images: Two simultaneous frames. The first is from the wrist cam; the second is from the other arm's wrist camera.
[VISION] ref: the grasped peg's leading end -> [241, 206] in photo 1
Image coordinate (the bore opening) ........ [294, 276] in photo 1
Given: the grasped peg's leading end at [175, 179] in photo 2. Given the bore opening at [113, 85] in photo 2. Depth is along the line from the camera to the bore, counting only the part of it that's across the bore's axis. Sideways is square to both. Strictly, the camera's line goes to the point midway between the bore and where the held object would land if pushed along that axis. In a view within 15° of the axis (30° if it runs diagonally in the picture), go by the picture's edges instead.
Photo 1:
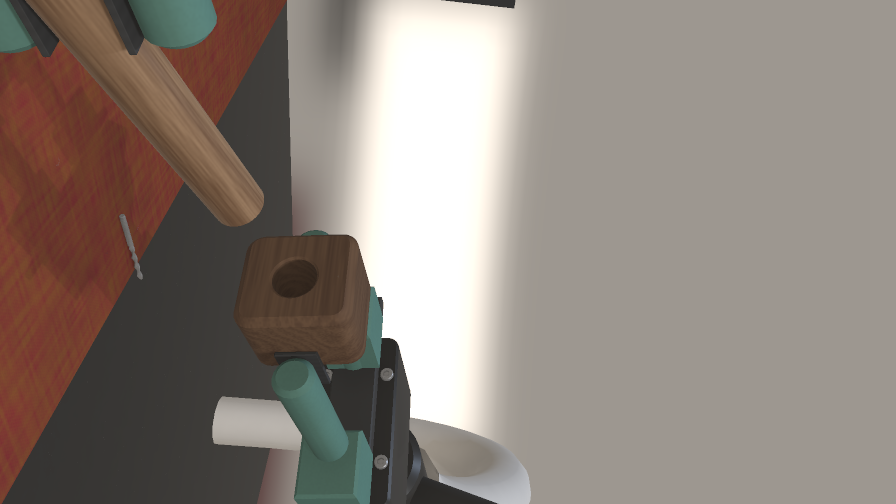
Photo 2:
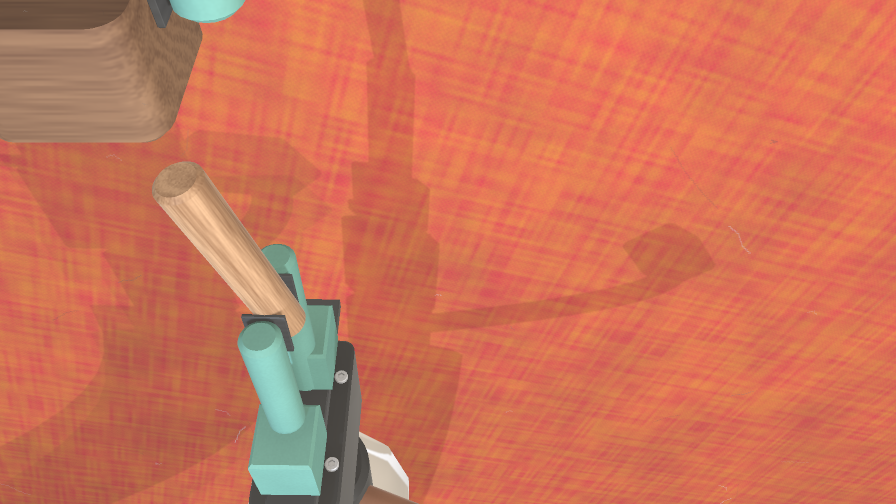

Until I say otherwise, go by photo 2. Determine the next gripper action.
Swing the grasped peg's tail end 9° left, pivoting on its tip. Shift the grasped peg 3 mm left and 4 mm to the near side. Then guide it straight in.
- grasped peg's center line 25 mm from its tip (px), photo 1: [189, 141]
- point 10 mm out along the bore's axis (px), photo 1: [284, 254]
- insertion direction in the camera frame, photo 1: [0.06, 0.58, 0.81]
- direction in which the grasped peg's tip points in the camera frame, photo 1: [0.14, 0.45, 0.88]
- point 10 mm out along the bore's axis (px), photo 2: [134, 127]
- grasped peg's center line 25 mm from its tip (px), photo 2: [224, 242]
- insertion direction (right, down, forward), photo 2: [0.00, -0.59, -0.81]
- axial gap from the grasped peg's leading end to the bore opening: 30 mm
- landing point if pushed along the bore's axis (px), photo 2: [122, 67]
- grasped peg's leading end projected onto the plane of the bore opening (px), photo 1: [275, 278]
